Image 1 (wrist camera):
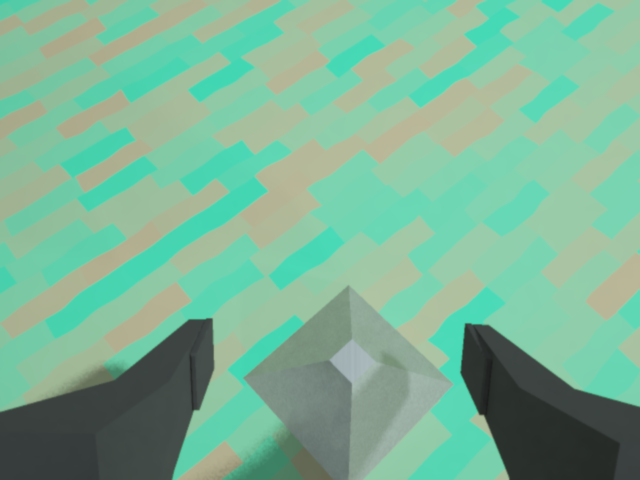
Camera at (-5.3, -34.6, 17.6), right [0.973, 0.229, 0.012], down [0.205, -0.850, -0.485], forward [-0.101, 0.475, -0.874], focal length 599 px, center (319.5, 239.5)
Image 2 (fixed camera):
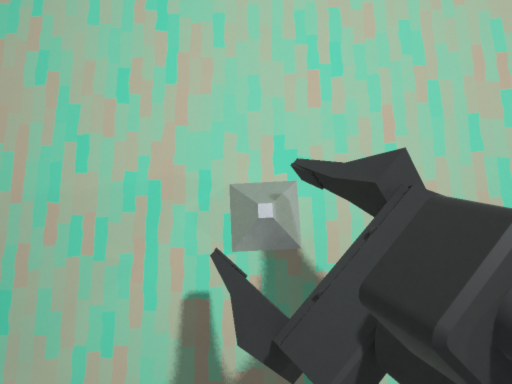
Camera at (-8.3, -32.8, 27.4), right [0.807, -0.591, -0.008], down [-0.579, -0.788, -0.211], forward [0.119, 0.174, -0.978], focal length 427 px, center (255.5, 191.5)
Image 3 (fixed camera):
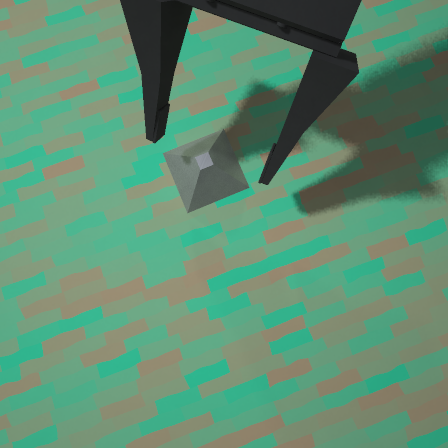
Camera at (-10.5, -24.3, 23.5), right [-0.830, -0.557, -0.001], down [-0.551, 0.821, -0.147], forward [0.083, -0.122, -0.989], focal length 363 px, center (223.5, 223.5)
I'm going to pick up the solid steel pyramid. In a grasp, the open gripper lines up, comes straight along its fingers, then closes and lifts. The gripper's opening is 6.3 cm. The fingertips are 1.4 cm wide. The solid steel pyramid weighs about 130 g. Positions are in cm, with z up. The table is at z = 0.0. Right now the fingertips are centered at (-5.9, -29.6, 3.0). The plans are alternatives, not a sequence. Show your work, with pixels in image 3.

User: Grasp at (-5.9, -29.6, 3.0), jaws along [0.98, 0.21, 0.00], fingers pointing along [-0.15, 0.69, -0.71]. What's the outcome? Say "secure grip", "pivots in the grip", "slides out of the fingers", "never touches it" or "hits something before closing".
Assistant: Open fingertips: (160, 139) and (260, 177)
Their height above the table: 3.0 cm
Way in: clear.
Between the pads: nothing. They close 0.8 cm short of it.
Answer: never touches it

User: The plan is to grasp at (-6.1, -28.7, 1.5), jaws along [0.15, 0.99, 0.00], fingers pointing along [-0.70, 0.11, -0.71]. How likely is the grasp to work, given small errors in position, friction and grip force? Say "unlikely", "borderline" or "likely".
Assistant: Open fingertips: (170, 217) and (239, 144)
Their height above the table: 1.5 cm
Way in: clear.
The fingers overlap it by 1.3 cm from their tips.
They meet a corner or a slope.
That's too steep for friction to hold.
Answer: unlikely
